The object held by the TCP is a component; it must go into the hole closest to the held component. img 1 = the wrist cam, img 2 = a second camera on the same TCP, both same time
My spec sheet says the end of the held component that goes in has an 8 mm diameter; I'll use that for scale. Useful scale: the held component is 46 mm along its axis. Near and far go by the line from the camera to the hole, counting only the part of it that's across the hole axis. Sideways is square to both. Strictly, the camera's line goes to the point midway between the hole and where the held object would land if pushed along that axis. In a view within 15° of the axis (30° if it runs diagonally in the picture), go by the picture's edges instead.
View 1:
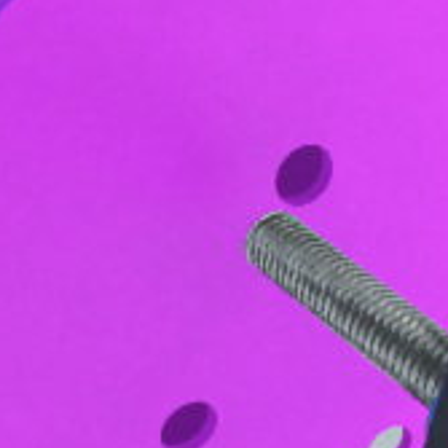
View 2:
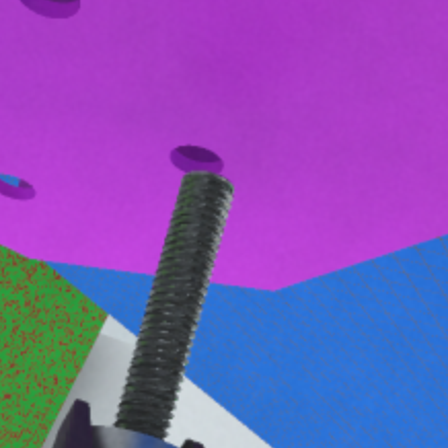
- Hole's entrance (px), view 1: [304, 175]
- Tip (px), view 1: [270, 238]
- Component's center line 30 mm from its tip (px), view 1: [424, 358]
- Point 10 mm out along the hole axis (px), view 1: [347, 209]
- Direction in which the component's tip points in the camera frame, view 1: [-0.64, -0.50, 0.59]
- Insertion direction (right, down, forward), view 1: [-0.60, -0.51, 0.62]
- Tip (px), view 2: [208, 182]
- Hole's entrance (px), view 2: [196, 161]
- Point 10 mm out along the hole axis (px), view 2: [182, 218]
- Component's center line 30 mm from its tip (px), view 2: [154, 377]
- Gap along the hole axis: 0.0087 m
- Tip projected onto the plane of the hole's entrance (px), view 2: [221, 130]
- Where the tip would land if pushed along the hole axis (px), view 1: [234, 207]
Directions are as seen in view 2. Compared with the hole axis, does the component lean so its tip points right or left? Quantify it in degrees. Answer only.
Right, 2°
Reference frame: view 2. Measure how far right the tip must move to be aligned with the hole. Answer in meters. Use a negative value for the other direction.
-0.0026
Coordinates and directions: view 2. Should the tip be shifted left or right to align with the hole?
Left
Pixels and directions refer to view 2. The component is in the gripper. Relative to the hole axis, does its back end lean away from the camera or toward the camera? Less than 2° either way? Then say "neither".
Away
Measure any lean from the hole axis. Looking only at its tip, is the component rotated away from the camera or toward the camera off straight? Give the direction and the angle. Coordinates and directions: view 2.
Toward the camera, 3°
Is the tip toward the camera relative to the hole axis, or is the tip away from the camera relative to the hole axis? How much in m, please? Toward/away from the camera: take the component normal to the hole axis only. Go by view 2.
Toward, 0.0100 m
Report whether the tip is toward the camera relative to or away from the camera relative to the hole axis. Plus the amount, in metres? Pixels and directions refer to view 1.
Toward, 0.0055 m
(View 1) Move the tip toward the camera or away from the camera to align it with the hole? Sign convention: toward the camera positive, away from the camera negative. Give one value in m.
-0.0055
